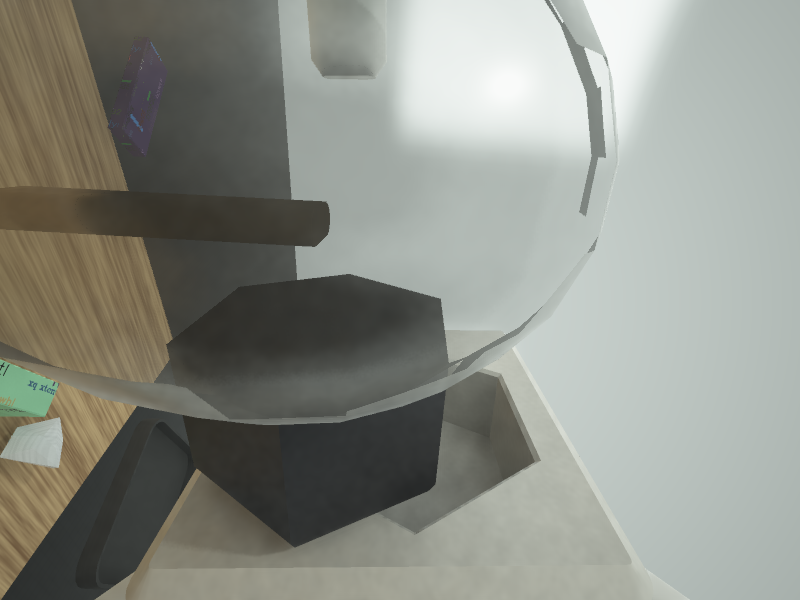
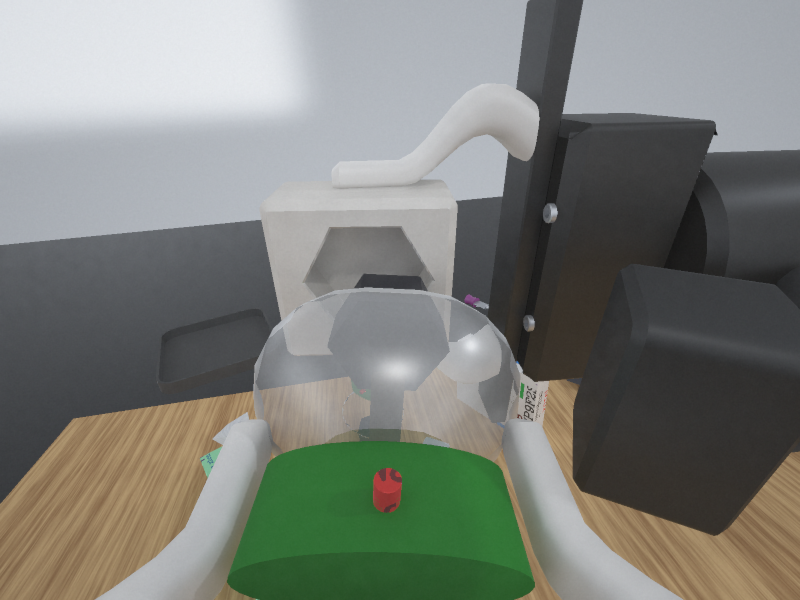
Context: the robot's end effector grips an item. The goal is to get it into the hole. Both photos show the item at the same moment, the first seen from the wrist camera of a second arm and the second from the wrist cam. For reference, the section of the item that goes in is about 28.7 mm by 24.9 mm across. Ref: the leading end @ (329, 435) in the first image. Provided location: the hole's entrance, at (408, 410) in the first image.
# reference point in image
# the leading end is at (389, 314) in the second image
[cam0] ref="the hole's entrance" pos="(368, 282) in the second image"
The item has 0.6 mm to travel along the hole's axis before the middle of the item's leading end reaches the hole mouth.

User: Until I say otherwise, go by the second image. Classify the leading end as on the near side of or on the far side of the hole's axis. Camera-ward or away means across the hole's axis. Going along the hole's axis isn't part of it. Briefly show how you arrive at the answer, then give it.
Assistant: The second image: leading end at (389, 314), hole at (368, 282)
The first image: leading end at (329, 435), hole at (408, 410)
Let g be the gap along the axis, d the offset away from the second image's camera, and s the offset to the right in the second image
s ≈ 6.0 mm
In the second image it looks 8.1 mm out along the axis: 0.46 g + 0.89 d - 0.06 s = 8.1
In the first image it looks -3.3 mm out along the axis: 0.77 g + 0.02 d - 0.64 s = -3.3
Solving: g = 0.5 mm, d = 9.3 mm
So: far side
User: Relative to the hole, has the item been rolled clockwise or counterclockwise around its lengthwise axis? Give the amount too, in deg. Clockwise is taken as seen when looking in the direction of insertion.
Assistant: 4° clockwise
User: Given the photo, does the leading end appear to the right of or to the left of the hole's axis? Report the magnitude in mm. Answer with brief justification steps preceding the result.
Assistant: Leading end at (389, 314), hole at (368, 282)
Gap along the axis ≈ 0.6 mm
Pushed straight in, it lands at (389, 313)
Its miss has a component of 22.7 px right
Scale that way ≈ 3.77 px/mm
Offset = 22.7 / 3.77 = 6.0 mm
So: 6.0 mm right
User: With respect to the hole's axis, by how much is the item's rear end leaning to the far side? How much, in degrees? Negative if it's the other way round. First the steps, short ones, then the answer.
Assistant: Leading end at (389, 314)
50 mm back along its center line: (385, 480)
If it were straight, that would be at (388, 486)
The difference has a component of 5.8 px to the near side
At about 4.07 px/mm, that's 5.8 / 4.07 = 1.4 mm
Its rear end leans asin(1.4 / 50) = 2° that way, so its leading end points to the far side
So: -2
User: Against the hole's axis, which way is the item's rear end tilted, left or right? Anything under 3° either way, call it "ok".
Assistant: ok
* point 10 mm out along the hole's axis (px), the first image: (409, 346)
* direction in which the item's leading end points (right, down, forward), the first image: [-0.04, 0.92, 0.39]
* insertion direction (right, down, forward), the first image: [-0.01, 0.92, 0.40]
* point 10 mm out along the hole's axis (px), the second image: (366, 301)
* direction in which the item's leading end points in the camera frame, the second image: [-0.01, -0.47, 0.88]
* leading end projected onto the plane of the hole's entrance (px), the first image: (330, 439)
